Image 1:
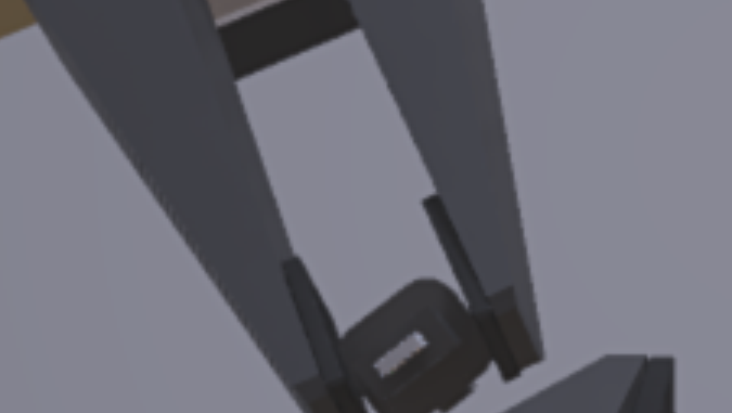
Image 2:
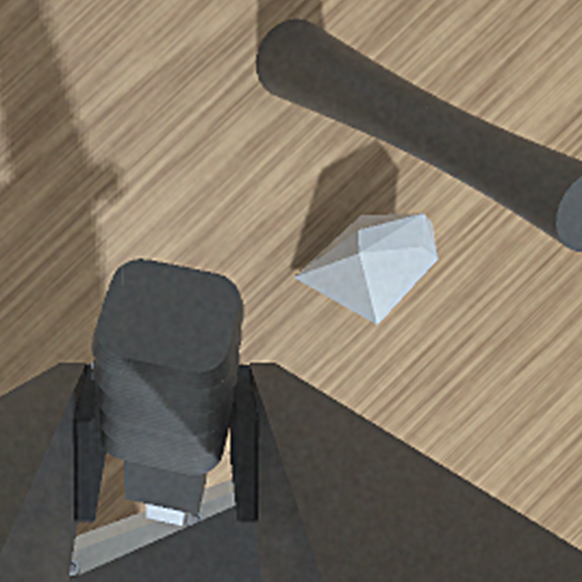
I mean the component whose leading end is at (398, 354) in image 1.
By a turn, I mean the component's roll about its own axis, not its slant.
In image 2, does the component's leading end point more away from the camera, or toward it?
away
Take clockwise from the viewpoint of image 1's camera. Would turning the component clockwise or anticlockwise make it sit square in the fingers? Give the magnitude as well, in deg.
clockwise, 13 deg
